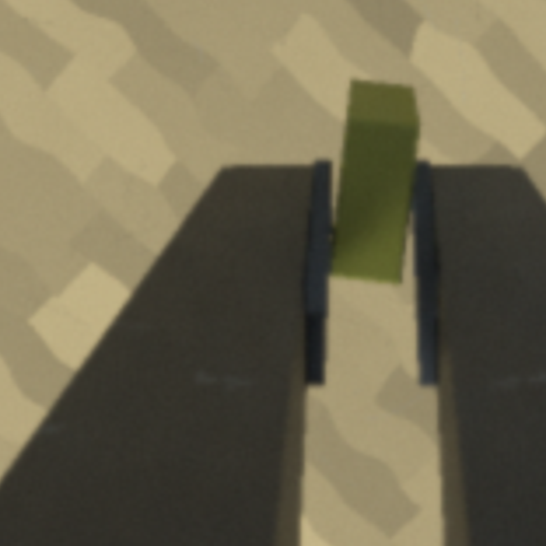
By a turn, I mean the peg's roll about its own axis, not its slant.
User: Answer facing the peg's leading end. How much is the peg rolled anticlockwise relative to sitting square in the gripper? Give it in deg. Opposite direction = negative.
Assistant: 7

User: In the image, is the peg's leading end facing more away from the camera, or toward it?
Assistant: Away
